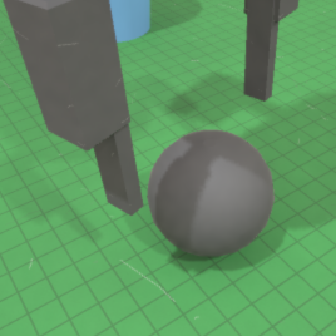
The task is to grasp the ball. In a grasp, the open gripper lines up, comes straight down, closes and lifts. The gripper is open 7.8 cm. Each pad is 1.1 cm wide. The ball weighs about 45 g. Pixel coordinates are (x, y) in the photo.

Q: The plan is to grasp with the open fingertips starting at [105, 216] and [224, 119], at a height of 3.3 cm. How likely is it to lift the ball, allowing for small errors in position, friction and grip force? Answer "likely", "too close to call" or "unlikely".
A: too close to call
